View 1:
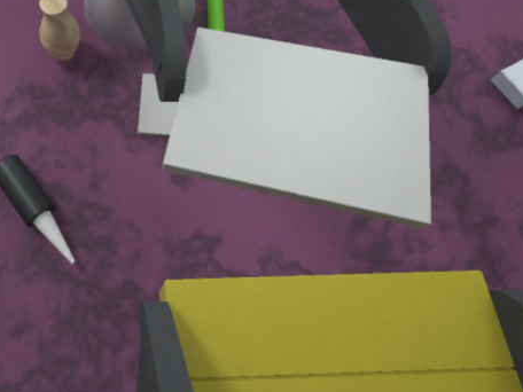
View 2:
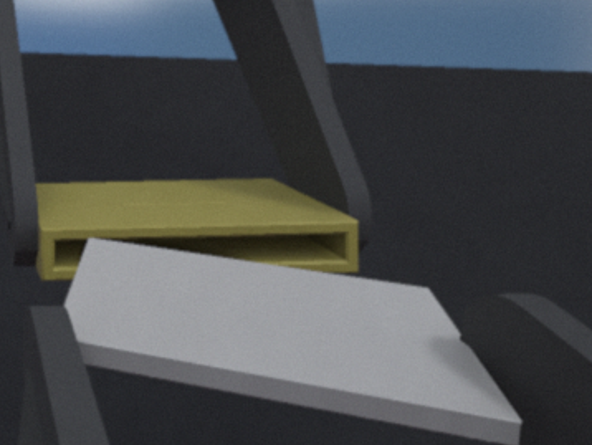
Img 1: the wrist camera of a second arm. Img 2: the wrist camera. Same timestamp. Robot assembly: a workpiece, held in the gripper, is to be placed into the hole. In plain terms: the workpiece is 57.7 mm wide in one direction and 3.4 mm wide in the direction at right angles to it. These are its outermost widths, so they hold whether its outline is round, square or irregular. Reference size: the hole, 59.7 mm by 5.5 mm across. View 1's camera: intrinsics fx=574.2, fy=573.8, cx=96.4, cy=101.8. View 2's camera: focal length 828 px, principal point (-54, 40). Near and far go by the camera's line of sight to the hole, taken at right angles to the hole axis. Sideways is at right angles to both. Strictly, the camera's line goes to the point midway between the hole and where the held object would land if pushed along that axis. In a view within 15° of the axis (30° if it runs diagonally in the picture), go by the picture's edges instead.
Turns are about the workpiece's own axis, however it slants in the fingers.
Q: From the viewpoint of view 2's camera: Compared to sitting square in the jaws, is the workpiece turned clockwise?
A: Yes
